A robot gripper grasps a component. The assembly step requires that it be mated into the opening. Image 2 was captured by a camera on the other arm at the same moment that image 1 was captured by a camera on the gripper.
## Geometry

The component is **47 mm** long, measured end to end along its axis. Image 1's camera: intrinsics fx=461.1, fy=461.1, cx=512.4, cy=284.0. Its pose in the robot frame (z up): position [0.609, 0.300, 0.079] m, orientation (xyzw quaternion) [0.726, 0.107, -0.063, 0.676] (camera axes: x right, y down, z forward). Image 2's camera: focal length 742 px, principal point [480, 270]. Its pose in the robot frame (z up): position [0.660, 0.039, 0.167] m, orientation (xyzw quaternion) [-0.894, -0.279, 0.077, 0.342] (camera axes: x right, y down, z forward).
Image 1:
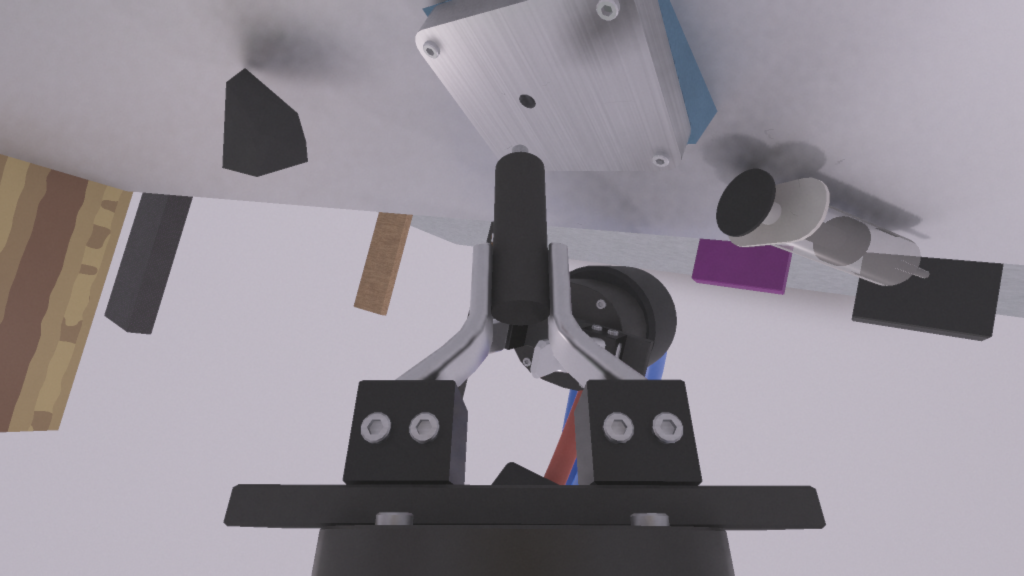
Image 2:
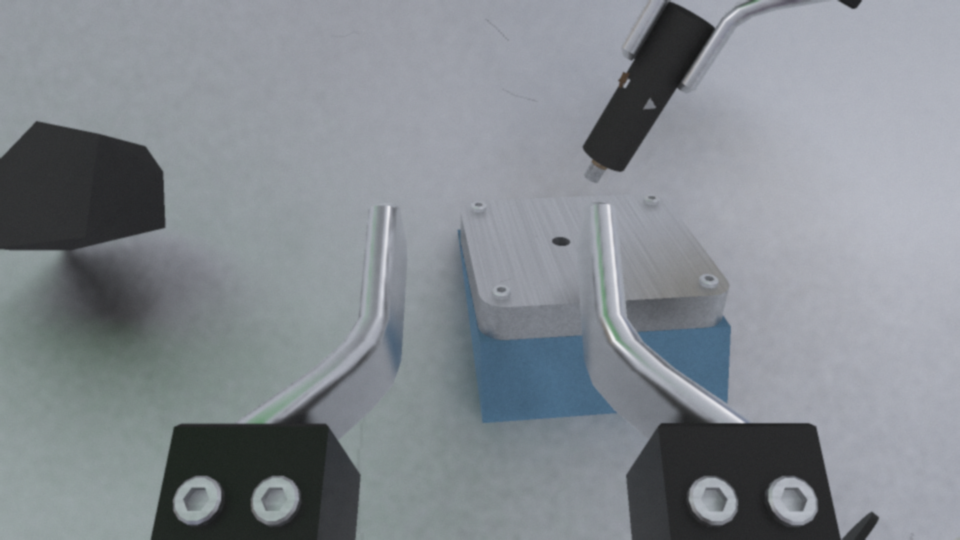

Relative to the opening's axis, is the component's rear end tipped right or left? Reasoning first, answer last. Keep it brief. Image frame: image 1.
Tip at [519, 150]
30 mm back along its center line: [520, 246]
If it were straight, that would be at [471, 247]
The difference has a component of 41.4 px right
At about 4.24 px/mm, that's 41.4 / 4.24 = 9.8 mm
Its rear end leans asin(9.8 / 30) = 19° that way, so its tip points left
So: right

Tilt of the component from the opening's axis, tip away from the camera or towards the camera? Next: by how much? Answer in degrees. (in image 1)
away, 16 degrees

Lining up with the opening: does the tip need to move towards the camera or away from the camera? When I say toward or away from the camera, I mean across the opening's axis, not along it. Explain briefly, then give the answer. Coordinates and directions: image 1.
Image 1: tip at [519, 150], opening at [527, 101]
Image 2: tip at [590, 178], opening at [561, 241]
Let g be the gap along the axis, d the offset away from image 1's camera, and s the offset to the right in image 1
s ≈ 4.2 mm
In image 1 it looks 11.4 mm out along the axis: 0.79 g + 0.62 d - 0.01 s = 11.4
In image 2 it looks 17.4 mm out along the axis: 0.87 g - 0.42 d - 0.26 s = 17.4
Solving: g = 18.7 mm, d = -5.3 mm
So: away

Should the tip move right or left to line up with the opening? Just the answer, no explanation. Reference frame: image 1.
left
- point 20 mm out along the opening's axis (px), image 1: [499, 156]
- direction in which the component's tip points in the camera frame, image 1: [0.00, -0.88, 0.48]
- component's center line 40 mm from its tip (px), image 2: [675, 41]
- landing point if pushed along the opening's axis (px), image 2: [584, 239]
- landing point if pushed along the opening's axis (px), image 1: [546, 97]

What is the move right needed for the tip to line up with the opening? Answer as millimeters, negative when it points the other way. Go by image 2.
-6.4

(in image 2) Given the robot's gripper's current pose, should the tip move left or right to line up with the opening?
left
